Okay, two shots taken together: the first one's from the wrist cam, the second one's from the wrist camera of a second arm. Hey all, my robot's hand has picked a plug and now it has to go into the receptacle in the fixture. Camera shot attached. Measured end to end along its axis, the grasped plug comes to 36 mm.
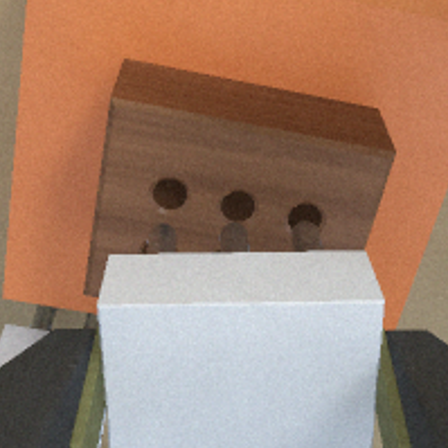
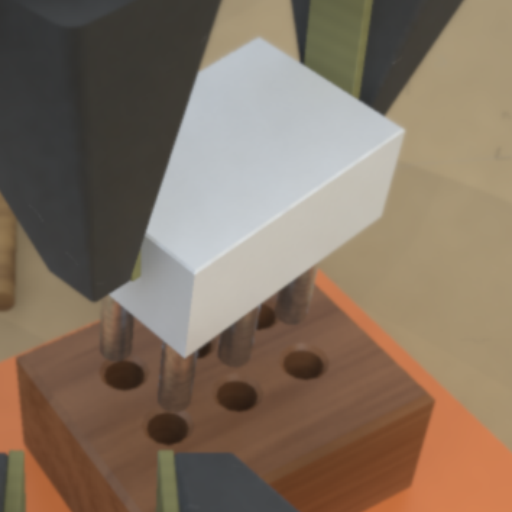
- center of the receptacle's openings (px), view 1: x=230, y=238
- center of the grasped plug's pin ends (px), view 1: x=234, y=267
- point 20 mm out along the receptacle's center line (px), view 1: x=230, y=300
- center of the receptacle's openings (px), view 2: x=214, y=366
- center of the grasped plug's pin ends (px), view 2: x=204, y=330
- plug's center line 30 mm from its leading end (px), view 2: x=225, y=177
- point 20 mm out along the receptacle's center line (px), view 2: x=222, y=267
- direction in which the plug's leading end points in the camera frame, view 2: [-0.01, 0.62, 0.78]
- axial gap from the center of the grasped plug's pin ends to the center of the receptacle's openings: 6.6 mm
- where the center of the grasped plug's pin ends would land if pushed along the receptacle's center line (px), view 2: x=202, y=361
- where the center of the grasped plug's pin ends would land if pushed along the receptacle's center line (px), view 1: x=234, y=247

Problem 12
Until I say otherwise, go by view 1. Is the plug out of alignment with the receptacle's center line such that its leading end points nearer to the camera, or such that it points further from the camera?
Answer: further

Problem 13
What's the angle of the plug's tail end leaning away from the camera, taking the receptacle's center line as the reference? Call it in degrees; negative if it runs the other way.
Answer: -5

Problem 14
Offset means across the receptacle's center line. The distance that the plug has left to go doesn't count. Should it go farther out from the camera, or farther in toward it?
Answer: Farther in toward the camera, 2.0 mm.

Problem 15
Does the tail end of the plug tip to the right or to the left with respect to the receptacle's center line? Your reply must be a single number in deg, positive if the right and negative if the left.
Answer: 1

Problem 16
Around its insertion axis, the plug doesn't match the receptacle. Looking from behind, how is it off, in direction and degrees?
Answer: Counter-clockwise by 12°

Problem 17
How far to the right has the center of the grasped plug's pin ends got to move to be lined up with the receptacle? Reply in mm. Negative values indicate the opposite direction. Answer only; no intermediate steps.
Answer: -0.6

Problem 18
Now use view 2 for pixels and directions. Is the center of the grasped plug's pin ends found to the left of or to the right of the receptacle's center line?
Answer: left

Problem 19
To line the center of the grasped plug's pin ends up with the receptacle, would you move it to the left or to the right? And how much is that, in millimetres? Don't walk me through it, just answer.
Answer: right, 1.8 mm
